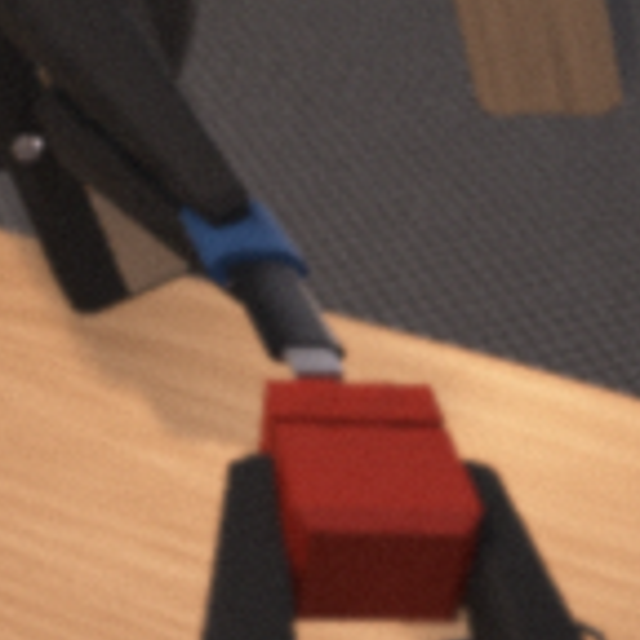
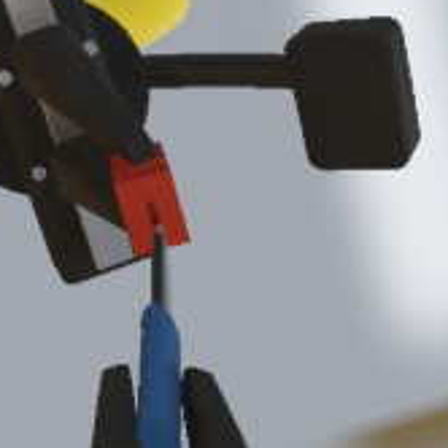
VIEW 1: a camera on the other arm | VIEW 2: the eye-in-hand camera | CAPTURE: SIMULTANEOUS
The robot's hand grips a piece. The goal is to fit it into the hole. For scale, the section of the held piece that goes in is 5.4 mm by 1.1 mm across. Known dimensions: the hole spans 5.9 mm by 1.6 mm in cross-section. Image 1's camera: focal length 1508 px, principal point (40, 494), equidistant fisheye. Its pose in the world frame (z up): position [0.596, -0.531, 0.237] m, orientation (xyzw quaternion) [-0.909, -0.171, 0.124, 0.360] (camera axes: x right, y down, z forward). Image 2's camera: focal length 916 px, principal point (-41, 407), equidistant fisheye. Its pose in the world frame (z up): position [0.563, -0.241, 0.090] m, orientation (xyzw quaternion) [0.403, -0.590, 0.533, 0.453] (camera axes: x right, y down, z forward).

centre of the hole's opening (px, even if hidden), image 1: (341, 434)
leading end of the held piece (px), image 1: (319, 376)
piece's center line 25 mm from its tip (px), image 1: (275, 298)
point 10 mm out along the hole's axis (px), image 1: (327, 386)
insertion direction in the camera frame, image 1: [-0.03, 0.54, -0.84]
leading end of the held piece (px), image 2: (161, 236)
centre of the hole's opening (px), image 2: (153, 214)
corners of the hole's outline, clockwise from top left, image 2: (145, 202), (152, 200), (160, 226), (153, 228)
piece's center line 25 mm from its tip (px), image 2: (161, 302)
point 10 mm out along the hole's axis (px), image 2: (157, 231)
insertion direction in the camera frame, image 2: [0.11, -0.53, 0.84]
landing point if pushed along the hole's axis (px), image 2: (156, 216)
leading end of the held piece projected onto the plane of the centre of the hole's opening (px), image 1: (335, 429)

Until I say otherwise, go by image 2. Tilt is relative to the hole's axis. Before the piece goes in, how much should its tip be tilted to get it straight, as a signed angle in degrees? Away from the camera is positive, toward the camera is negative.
+4°

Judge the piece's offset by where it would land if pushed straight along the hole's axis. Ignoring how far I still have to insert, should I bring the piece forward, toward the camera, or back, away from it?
I should bring it forward.

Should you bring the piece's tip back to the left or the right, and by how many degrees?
The left, 6°

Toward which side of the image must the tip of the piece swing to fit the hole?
Left

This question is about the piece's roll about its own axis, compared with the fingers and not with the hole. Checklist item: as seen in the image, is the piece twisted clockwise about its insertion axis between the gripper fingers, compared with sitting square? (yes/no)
No

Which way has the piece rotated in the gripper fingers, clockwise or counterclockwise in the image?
Counterclockwise

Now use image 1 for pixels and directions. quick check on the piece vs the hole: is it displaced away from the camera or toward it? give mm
toward the camera, 0.8 mm
